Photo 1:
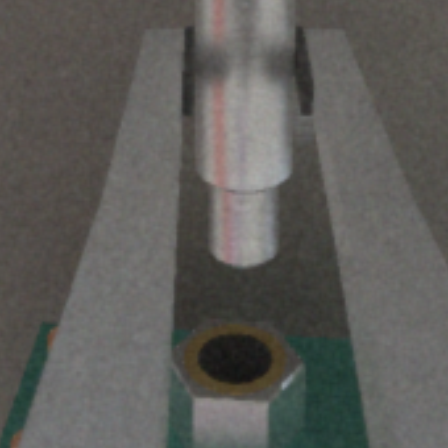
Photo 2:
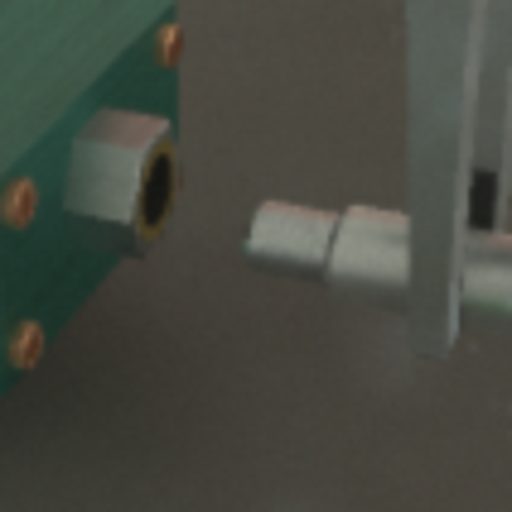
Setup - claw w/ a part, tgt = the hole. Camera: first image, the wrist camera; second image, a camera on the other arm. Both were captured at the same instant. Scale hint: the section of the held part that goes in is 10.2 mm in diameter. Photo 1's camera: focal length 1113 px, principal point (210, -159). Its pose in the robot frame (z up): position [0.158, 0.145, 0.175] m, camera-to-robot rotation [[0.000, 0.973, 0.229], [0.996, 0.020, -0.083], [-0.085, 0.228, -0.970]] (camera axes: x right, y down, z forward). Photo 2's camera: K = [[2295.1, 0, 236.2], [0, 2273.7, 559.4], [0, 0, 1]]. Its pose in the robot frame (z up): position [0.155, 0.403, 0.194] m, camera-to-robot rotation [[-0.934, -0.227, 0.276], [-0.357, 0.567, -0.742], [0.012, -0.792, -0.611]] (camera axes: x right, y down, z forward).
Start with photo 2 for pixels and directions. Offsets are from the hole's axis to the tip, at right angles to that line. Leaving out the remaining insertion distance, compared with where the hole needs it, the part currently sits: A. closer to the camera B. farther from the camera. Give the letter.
B
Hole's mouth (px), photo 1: (235, 358)
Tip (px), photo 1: (243, 253)
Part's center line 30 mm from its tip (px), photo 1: (244, 59)
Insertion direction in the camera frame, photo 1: [0.00, 0.97, 0.23]
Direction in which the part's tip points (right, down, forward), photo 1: [0.00, 0.97, 0.23]
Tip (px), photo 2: (251, 234)
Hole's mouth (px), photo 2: (157, 190)
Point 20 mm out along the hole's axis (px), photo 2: (290, 216)
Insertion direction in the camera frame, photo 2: [-0.93, -0.23, 0.28]
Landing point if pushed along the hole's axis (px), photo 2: (155, 215)
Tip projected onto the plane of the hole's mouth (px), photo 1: (242, 342)
